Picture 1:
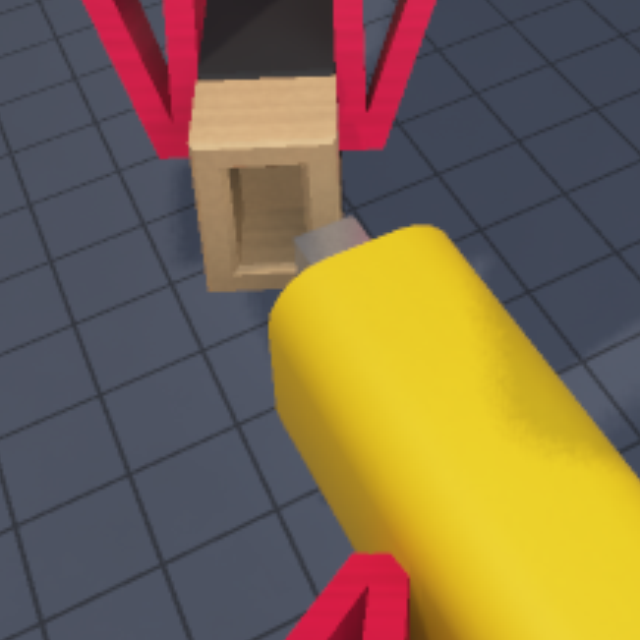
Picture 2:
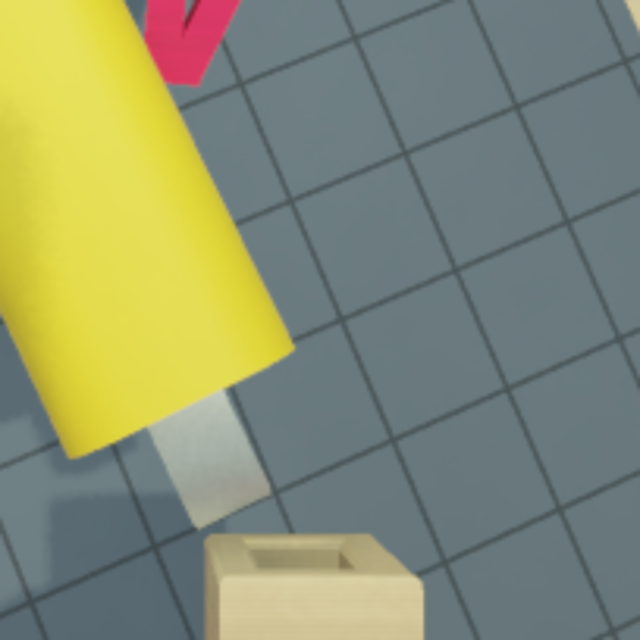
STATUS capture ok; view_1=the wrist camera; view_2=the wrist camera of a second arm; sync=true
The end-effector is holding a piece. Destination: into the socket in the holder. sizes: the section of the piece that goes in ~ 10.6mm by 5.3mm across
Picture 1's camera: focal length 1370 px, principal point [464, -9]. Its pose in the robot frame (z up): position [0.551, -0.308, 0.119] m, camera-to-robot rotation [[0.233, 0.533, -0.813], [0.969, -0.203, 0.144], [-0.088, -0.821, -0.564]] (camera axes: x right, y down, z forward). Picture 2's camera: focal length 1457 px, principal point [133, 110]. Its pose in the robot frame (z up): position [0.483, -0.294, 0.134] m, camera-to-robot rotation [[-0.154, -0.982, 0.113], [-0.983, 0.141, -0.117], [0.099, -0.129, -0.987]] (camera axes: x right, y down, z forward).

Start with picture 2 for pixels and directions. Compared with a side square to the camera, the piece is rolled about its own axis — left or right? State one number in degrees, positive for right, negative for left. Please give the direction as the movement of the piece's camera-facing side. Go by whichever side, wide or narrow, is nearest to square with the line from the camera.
0
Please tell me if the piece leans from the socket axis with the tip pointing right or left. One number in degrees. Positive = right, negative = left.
26
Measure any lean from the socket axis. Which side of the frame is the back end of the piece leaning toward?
Left
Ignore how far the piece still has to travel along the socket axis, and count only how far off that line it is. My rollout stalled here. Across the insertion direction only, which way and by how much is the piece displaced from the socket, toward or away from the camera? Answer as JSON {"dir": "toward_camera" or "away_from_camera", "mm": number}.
{"dir": "away_from_camera", "mm": 3}
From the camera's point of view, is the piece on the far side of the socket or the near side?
The far side
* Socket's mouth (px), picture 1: [269, 221]
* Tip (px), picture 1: [324, 270]
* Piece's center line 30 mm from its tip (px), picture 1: [515, 554]
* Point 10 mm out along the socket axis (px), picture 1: [264, 312]
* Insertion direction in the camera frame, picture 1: [-0.08, -0.57, 0.82]
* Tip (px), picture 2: [229, 502]
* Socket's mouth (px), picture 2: [303, 553]
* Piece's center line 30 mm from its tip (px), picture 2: [36, 99]
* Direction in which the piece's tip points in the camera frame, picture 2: [0.43, 0.89, -0.13]
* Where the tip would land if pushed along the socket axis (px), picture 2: [230, 545]
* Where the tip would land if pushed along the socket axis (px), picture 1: [324, 246]
